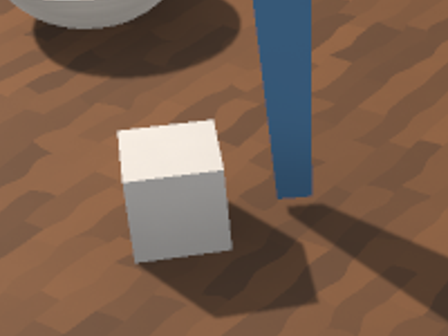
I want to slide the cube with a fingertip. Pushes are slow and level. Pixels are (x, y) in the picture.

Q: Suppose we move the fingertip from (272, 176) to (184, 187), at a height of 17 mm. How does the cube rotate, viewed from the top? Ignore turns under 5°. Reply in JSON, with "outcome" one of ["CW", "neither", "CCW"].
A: {"outcome": "neither"}
